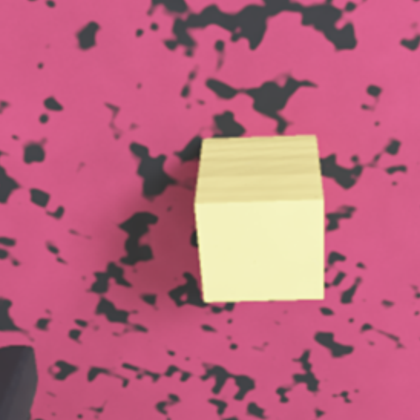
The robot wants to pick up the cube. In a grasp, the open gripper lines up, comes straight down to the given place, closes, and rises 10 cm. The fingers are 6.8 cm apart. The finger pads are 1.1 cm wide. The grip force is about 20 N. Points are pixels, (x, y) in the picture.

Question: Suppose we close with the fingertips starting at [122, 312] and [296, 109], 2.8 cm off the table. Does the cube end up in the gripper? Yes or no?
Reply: No
